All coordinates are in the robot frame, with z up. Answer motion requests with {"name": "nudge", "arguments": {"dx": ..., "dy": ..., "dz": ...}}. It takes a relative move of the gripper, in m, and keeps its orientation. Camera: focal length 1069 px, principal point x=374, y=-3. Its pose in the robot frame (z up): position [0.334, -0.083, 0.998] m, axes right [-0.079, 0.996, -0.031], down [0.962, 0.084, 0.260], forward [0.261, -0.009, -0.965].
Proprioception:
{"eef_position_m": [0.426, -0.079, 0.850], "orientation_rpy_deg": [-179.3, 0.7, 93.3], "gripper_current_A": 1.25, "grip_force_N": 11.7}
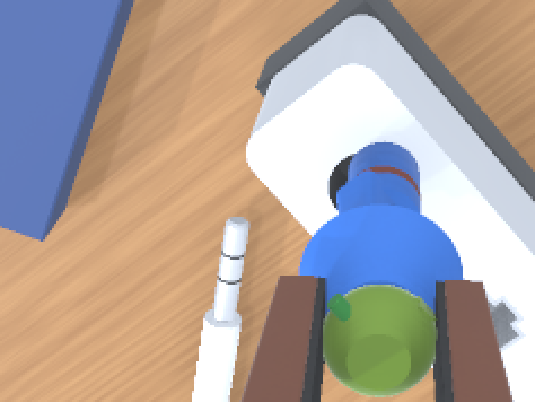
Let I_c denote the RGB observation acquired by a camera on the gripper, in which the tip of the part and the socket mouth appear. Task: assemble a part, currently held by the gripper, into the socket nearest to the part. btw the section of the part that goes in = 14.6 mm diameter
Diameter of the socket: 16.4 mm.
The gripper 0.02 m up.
{"name": "nudge", "arguments": {"dx": 0.000, "dy": 0.000, "dz": 0.020}}
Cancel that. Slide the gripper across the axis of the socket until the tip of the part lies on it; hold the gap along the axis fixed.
{"name": "nudge", "arguments": {"dx": 0.005, "dy": -0.003, "dz": 0.000}}
